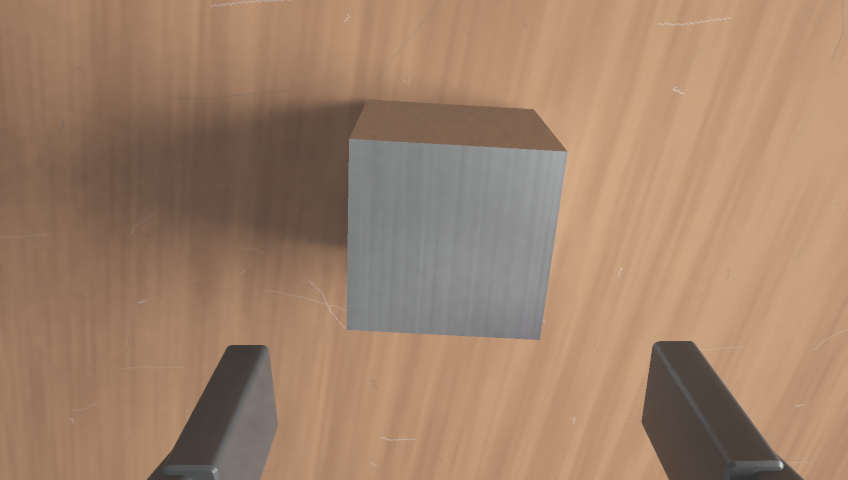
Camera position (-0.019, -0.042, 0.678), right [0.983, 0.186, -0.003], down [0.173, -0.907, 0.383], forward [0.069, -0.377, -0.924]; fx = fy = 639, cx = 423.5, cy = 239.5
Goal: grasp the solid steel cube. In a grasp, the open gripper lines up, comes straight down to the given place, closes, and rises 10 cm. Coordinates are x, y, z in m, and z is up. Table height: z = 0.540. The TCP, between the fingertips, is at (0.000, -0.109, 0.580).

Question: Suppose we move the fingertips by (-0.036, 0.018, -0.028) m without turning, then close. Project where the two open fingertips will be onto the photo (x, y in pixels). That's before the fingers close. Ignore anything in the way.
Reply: (141, 210) and (465, 206)

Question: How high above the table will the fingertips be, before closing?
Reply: 0.012 m

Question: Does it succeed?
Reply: No.
